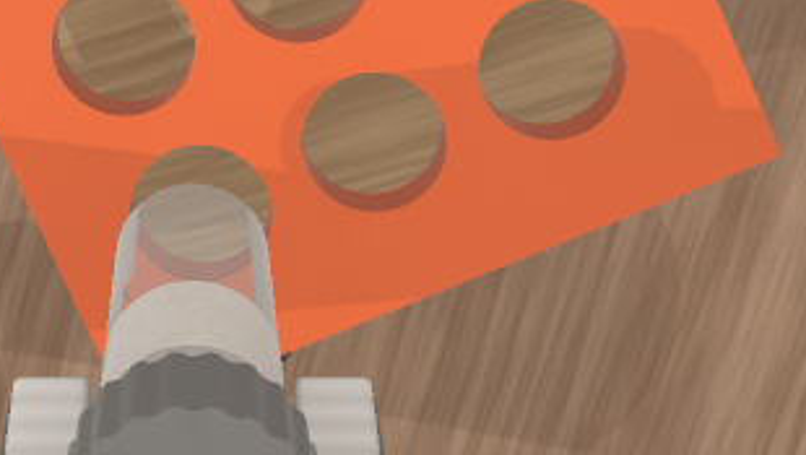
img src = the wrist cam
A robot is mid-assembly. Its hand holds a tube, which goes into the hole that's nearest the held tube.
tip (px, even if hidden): (192, 252)
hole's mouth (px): (200, 213)
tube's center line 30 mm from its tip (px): (192, 390)
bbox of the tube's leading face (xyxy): [124, 187, 260, 315]
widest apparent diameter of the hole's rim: 143 px
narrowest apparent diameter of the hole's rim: 136 px
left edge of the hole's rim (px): (130, 204)
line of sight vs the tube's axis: 24.4°
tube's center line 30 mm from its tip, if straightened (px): (176, 380)
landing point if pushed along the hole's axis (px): (203, 166)

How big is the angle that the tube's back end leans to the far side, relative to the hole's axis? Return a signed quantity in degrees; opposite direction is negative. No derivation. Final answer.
1.4

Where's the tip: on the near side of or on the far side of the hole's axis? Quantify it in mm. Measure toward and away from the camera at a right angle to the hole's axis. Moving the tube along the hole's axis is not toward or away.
near side, 6 mm

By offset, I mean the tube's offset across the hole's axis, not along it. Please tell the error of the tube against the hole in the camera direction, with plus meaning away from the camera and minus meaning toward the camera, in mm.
-6 mm
